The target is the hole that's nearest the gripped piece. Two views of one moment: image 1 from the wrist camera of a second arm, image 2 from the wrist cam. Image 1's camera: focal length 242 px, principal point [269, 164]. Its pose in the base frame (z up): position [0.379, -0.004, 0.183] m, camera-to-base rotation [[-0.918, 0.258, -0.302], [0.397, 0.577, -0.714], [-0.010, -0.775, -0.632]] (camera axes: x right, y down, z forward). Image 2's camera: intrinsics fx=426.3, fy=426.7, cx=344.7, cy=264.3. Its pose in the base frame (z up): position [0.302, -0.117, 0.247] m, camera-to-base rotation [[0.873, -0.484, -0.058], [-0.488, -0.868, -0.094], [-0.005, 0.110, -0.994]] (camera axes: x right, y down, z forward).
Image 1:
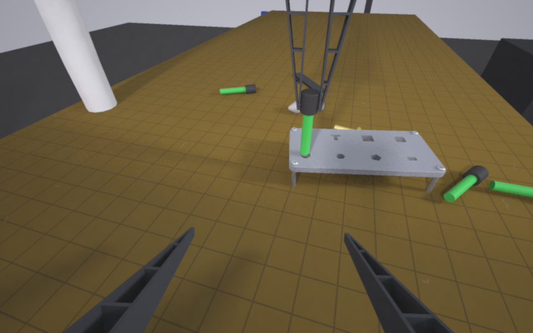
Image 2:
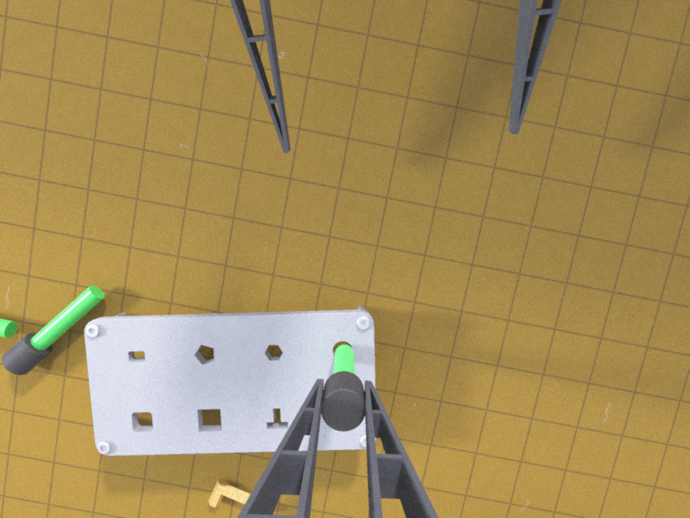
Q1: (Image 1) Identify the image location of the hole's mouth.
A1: [305, 154]
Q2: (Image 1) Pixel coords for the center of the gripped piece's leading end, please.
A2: [304, 152]
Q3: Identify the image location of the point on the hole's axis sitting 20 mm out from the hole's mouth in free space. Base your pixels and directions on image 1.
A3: [307, 138]
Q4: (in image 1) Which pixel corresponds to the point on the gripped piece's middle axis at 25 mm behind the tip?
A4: [306, 131]
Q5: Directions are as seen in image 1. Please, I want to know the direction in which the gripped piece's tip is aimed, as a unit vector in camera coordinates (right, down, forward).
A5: [0.01, 0.77, 0.63]
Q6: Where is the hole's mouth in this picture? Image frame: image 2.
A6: [342, 350]
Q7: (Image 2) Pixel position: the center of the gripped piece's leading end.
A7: [344, 353]
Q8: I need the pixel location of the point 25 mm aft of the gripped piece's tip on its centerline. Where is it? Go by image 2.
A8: [344, 371]
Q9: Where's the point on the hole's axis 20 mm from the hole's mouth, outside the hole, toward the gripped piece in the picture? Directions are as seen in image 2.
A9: [342, 363]
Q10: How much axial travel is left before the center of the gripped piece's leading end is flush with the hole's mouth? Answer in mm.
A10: 2.8 mm
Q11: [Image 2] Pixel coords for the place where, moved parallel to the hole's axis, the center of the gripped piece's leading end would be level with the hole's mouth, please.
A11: [344, 352]
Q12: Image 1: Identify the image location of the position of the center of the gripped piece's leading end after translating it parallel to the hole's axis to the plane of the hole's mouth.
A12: [304, 154]
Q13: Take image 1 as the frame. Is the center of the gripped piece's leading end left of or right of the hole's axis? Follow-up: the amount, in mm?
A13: 1.1 mm left
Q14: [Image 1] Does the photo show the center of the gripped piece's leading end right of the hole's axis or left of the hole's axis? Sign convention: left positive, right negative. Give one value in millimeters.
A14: 1.1
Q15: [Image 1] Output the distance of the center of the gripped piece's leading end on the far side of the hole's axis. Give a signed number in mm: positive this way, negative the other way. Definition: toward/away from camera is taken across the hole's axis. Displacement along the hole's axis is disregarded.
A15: 0.5
